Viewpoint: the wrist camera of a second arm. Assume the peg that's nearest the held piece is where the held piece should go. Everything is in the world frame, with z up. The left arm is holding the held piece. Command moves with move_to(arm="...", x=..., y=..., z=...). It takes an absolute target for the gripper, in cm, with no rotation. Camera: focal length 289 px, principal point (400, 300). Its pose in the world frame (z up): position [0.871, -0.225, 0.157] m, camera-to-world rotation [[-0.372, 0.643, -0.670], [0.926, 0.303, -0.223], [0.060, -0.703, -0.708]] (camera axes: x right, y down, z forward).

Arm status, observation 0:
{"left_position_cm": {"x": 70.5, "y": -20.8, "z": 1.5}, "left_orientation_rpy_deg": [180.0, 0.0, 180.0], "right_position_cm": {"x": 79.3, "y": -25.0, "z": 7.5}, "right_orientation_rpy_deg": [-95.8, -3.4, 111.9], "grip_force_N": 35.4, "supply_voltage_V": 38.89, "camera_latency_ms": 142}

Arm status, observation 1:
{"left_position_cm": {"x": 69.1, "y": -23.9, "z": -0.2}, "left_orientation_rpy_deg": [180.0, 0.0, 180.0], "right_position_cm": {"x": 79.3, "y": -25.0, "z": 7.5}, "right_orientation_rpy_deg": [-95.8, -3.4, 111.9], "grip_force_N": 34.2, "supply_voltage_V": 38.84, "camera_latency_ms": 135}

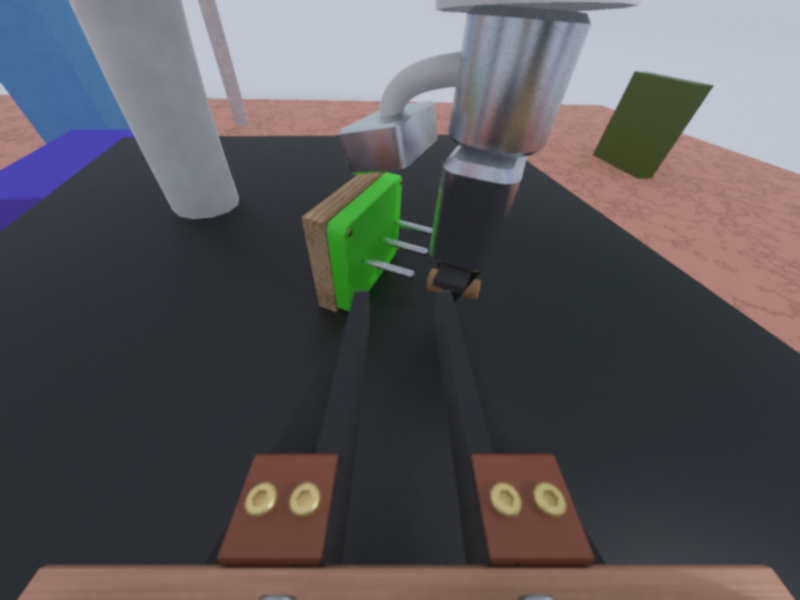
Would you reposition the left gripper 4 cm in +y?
move_to(arm="left", x=69.1, y=-19.9, z=-0.2)
